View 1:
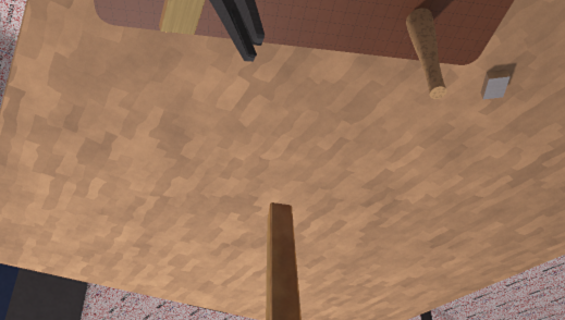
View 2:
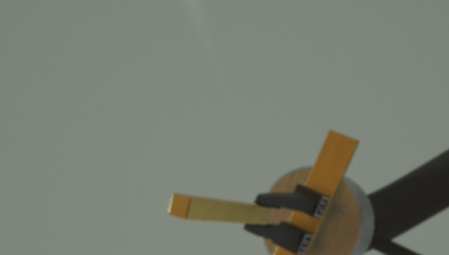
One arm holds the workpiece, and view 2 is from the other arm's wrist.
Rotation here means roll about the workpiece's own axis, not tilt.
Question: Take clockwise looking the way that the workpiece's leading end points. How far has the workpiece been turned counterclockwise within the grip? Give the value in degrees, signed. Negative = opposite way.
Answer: -10.1
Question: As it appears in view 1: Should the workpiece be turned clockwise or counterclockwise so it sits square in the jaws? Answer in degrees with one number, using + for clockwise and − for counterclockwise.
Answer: -10.1
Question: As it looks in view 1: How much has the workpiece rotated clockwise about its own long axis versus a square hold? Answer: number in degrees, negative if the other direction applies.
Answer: 10.1
